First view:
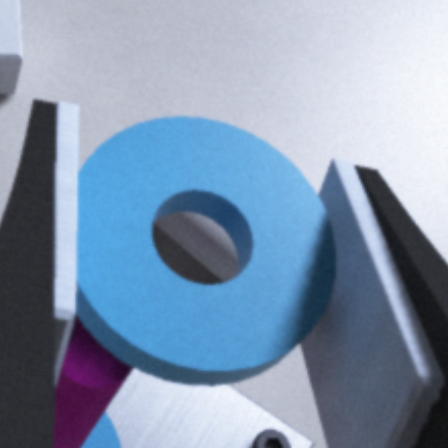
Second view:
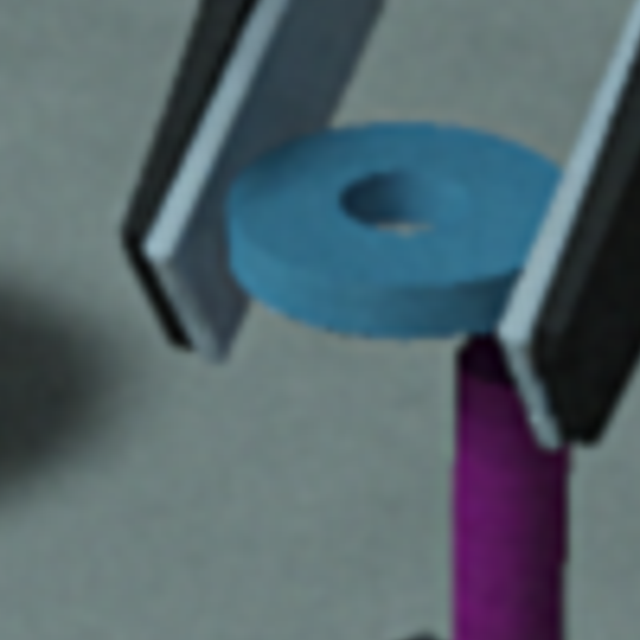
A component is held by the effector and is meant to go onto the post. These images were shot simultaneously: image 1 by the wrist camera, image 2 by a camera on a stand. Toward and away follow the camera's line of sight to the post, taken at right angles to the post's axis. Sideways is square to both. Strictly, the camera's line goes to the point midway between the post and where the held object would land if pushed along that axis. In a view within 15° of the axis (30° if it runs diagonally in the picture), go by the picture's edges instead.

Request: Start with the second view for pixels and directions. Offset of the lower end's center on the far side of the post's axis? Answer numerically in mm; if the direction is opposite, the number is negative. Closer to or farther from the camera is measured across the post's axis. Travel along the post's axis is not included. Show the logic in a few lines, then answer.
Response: The second view: lower end at (404, 256), post at (514, 356)
The first view: lower end at (189, 257), post at (95, 343)
Let g be the gap along the axis, d the offset away from the second view's camera, and s the offset to the right in the second view
s ≈ -8.5 mm
In the second view it looks 7.2 mm out along the axis: 0.87 g + 0.5 d + 0.01 s = 7.2
In the first view it looks 11.5 mm out along the axis: 0.4 g - 0.66 d - 0.63 s = 11.5
Solving: g = 10.2 mm, d = -3.1 mm
Final answer: -3.1
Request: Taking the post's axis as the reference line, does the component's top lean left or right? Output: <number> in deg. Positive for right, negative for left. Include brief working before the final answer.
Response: Lower end at (404, 256)
10 mm back along its center line: (405, 134)
If it were straight, that would be at (405, 135)
The difference has a component of 0.2 px right
At about 13.73 px/mm, that's 0.2 / 13.73 = 0.0 mm
Its top leans asin(0.0 / 10) = 0° that way
Final answer: 0
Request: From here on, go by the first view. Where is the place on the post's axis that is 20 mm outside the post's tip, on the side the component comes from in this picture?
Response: (141, 259)
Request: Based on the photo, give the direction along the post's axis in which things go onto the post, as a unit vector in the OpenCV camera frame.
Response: [-0.19, 0.47, 0.86]
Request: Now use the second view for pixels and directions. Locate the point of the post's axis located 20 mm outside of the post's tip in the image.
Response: (521, 120)
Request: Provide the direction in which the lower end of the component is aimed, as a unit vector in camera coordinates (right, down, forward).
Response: [-0.02, 0.82, 0.57]
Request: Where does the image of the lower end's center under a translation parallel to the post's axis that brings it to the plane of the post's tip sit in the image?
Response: (403, 375)
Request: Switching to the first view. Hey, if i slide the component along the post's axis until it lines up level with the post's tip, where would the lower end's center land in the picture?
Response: (163, 298)
